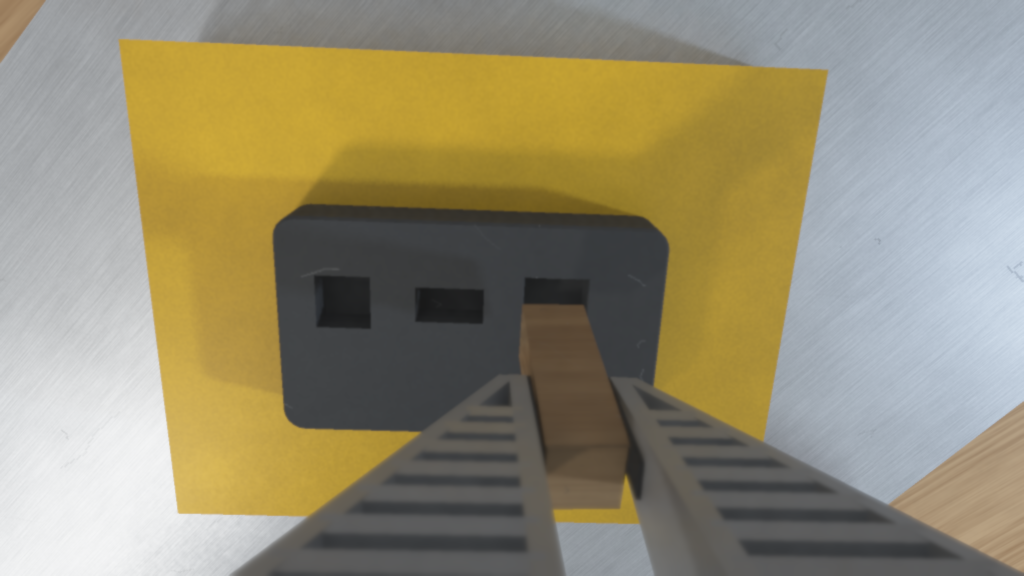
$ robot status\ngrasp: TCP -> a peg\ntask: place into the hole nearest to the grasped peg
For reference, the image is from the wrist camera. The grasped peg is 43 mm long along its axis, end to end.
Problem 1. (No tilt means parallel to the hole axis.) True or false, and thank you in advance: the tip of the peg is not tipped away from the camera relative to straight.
True

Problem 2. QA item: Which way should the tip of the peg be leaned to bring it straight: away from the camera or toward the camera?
The tip should be leaned 9° away from the camera.

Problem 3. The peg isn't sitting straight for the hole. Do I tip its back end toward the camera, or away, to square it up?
Toward

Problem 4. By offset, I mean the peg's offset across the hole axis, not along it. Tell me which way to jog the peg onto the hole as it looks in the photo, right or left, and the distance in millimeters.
Right, 2 millimeters
